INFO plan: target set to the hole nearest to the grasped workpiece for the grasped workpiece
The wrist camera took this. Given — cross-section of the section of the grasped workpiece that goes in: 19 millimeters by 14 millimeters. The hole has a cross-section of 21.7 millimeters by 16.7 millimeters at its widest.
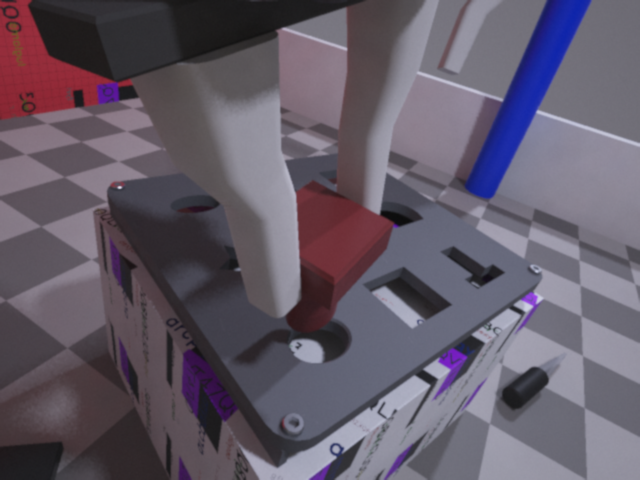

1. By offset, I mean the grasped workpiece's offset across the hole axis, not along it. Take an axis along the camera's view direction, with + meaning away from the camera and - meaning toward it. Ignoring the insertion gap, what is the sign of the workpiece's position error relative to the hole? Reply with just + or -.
+
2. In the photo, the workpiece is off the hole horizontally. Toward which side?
The left side
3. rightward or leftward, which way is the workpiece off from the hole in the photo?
leftward
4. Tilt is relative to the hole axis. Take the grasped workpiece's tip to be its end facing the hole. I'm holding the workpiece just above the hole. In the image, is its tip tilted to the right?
Yes
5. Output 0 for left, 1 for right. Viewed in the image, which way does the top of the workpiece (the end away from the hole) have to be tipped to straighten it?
1
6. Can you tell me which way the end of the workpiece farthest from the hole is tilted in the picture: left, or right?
Left
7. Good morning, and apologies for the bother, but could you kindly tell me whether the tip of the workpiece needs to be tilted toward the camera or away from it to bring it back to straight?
Toward
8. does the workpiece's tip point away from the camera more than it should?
yes
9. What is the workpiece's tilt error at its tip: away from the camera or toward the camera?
The tip is off by 12.1° away from the camera.
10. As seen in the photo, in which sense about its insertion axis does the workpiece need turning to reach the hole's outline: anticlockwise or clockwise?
clockwise
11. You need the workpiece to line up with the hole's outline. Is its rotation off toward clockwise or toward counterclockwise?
It's off toward counterclockwise.
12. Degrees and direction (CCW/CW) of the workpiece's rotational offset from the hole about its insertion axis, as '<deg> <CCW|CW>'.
15.1 CCW
